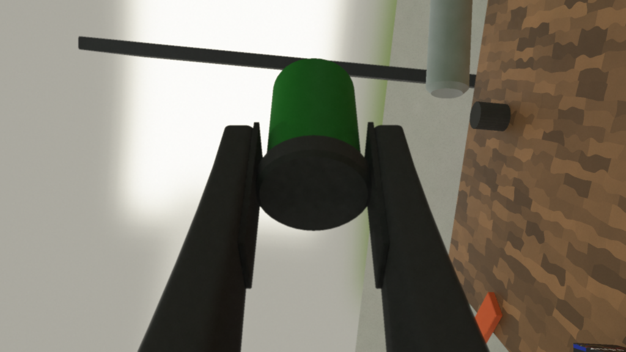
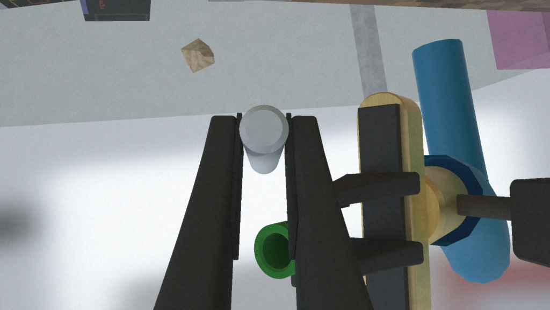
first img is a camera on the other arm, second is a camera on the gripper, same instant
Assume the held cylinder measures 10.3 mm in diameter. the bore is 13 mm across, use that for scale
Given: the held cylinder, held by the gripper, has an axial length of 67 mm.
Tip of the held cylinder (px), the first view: [446, 93]
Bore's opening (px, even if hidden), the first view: [313, 93]
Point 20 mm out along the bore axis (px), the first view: [313, 50]
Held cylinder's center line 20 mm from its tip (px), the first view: [450, 17]
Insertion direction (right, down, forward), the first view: [0.00, 0.71, -0.71]
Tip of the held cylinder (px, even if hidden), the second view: [264, 160]
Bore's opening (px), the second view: [275, 251]
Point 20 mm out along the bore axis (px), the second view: [239, 263]
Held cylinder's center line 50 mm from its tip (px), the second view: [264, 139]
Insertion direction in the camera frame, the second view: [0.57, -0.01, 0.82]
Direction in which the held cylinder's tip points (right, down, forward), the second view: [-0.03, 0.11, 0.99]
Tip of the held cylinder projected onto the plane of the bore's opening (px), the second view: [267, 160]
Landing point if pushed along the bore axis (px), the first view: [448, 99]

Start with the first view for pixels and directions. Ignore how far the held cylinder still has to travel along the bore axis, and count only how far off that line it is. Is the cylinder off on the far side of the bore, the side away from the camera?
Yes

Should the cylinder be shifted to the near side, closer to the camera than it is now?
Yes

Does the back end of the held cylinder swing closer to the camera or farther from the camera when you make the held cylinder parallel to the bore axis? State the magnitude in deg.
Farther, 35°

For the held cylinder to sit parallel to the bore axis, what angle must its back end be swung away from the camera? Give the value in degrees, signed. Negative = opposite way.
35

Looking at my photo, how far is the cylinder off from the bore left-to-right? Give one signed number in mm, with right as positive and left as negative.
+31.4 mm

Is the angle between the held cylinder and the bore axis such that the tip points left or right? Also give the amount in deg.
Left, 12°
